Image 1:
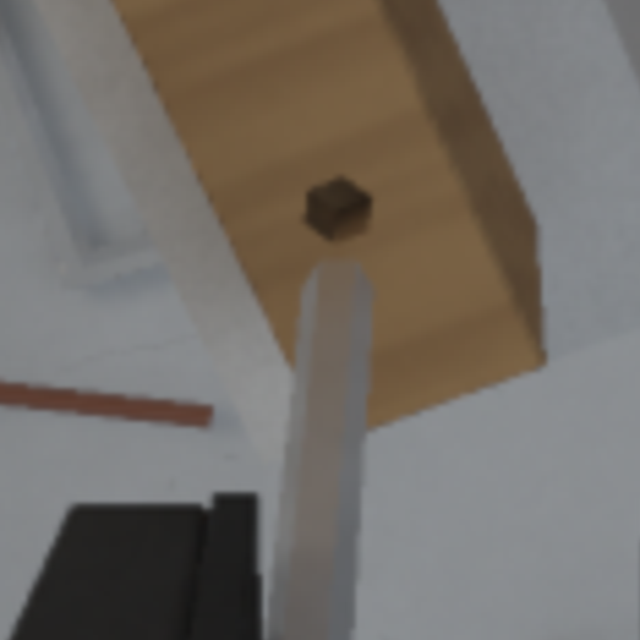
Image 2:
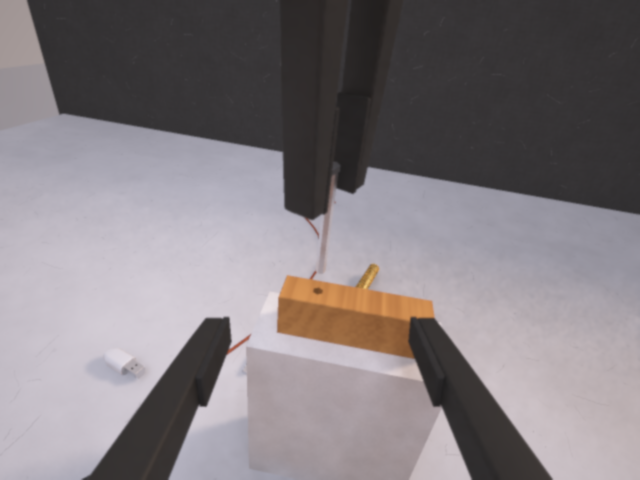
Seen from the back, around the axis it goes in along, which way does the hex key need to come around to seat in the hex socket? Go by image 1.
Counterclockwise
